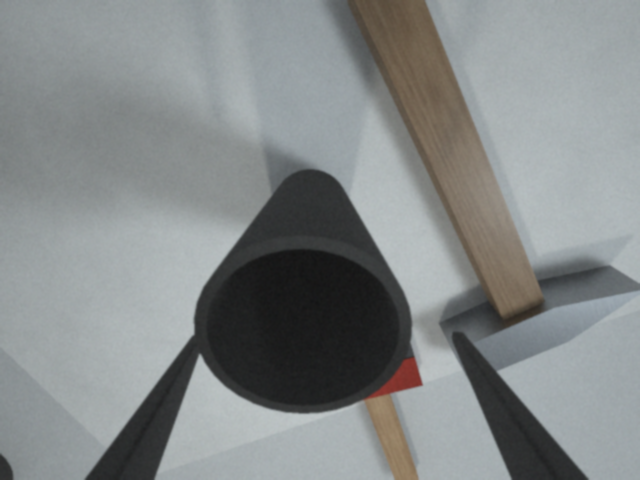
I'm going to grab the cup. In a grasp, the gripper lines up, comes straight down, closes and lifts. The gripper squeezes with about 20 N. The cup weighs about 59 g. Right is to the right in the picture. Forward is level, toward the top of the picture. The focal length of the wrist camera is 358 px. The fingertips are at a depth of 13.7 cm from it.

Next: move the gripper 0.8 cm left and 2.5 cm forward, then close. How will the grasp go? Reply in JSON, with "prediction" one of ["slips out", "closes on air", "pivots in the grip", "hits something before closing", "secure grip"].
{"prediction": "secure grip"}

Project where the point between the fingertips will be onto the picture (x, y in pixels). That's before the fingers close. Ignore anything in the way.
[304, 279]

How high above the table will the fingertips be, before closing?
8.4 cm

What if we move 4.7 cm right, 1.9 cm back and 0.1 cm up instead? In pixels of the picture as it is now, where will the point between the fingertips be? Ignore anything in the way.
[443, 376]

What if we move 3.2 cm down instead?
[326, 291]
